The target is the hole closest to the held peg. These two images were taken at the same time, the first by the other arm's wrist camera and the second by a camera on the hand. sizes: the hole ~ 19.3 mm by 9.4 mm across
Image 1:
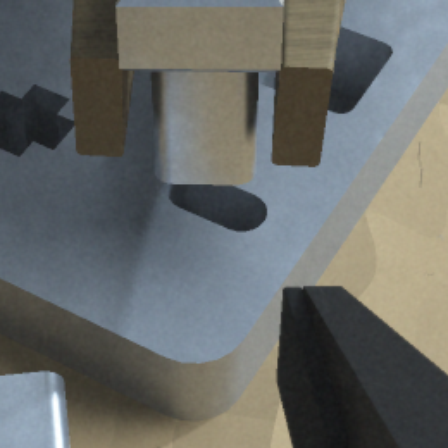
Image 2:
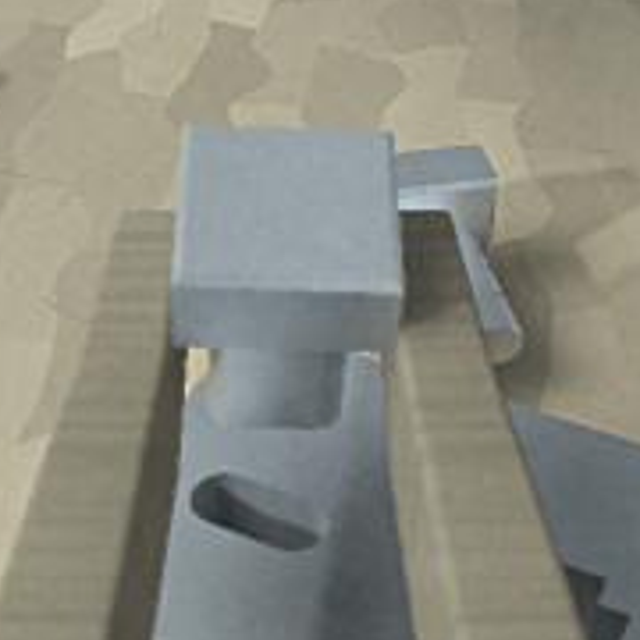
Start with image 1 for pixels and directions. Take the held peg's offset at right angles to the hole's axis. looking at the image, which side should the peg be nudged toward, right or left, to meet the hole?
right
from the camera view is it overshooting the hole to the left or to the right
to the left
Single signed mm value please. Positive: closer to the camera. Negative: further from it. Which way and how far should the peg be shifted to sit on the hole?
-6
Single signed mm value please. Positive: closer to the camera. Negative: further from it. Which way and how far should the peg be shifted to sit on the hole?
-6
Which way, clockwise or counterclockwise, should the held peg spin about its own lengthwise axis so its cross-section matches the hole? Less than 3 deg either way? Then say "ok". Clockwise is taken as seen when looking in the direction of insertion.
Clockwise
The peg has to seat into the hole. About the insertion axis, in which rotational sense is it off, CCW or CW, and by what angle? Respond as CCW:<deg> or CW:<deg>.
CCW:26
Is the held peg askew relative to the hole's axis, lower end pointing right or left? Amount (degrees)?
Right, 2 deg
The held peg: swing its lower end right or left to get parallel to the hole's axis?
Left
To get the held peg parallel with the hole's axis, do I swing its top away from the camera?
No
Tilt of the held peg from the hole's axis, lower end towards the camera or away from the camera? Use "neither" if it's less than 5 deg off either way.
Towards
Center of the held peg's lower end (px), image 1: [205, 171]
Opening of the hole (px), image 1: [216, 201]
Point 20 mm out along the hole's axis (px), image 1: [220, 121]
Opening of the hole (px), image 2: [258, 511]
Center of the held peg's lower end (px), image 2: [274, 404]
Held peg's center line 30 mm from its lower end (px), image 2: [285, 250]
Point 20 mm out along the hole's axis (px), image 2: [257, 401]
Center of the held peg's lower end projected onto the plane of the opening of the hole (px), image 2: [274, 479]
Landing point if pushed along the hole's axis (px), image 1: [203, 225]
